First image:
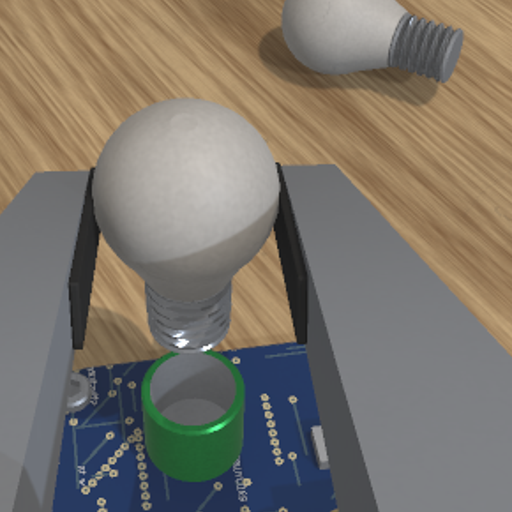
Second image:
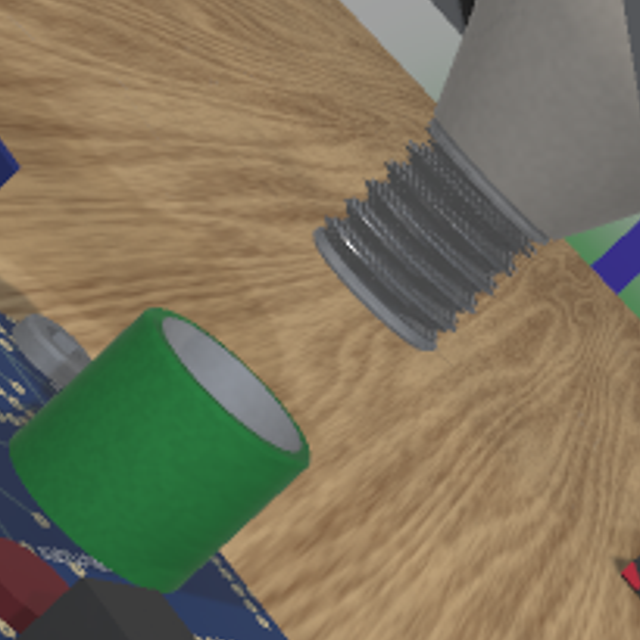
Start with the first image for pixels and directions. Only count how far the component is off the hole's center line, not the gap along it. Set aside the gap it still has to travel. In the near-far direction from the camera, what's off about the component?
It's too far from the camera.
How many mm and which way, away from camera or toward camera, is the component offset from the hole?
3.7 mm away from the camera.
